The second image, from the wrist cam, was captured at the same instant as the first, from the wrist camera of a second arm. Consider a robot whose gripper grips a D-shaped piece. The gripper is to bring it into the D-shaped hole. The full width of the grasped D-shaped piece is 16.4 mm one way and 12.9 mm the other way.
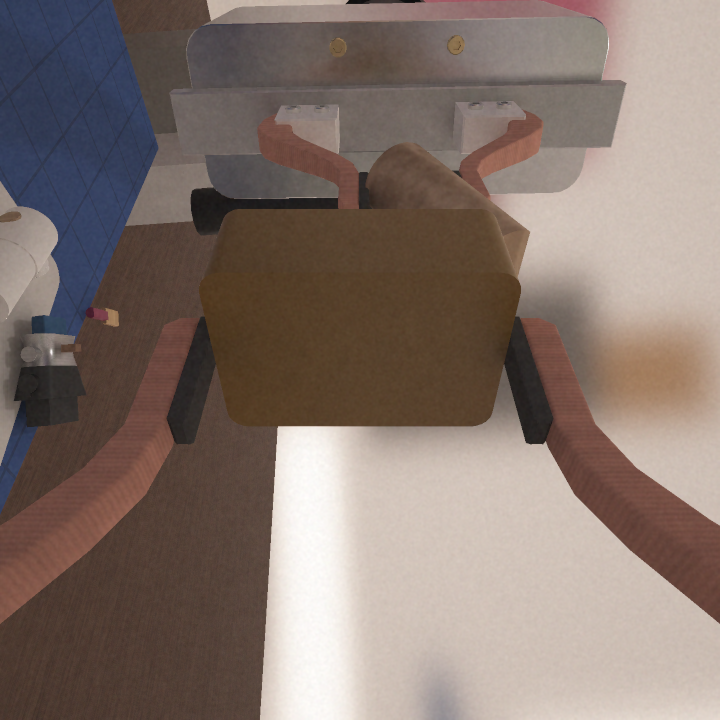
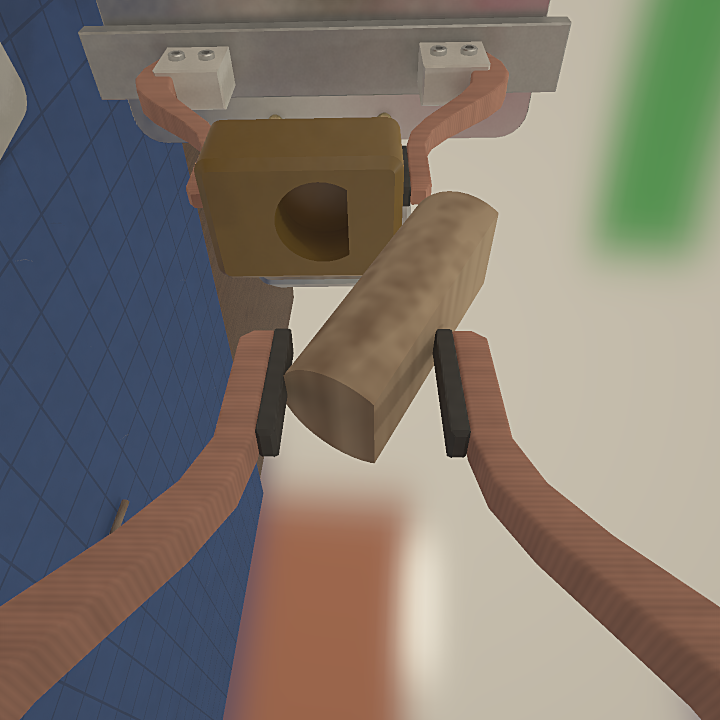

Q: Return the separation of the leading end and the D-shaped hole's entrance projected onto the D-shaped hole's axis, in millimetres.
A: 17.9 mm
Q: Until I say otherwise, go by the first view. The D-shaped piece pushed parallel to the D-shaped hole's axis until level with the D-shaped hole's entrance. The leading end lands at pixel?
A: (522, 334)
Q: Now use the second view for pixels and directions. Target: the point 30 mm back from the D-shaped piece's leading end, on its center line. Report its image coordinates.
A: (360, 388)
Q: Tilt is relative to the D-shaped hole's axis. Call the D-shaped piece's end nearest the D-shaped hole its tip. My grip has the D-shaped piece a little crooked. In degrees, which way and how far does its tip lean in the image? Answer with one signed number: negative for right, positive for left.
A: -29.9°
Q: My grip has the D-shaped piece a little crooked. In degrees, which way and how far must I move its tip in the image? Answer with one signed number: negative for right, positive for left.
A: 29.9°
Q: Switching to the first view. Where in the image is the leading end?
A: (501, 270)
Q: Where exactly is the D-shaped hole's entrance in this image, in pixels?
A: (382, 287)
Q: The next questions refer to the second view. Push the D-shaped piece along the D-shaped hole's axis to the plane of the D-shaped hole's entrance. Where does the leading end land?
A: (448, 177)
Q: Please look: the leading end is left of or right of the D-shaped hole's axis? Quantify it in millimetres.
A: right, 22.7 mm
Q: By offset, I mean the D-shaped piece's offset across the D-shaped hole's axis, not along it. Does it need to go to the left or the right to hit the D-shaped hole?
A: left
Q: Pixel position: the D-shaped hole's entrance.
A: (321, 224)
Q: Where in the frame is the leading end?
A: (461, 240)
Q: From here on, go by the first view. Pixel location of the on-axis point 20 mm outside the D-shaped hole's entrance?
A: (378, 219)
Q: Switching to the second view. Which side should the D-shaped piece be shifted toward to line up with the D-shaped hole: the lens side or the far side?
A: the far side
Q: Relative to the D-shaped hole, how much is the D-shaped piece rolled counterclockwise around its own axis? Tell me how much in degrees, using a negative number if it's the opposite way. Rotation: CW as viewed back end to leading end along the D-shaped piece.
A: -1.1
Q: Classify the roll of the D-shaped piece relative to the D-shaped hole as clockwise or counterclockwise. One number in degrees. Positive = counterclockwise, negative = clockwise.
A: -1.1
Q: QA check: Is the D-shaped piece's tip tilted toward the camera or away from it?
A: The tip is tilted 4.3° toward the camera.
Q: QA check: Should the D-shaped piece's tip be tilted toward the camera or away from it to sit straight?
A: The tip should be tilted 4.3° away from the camera.
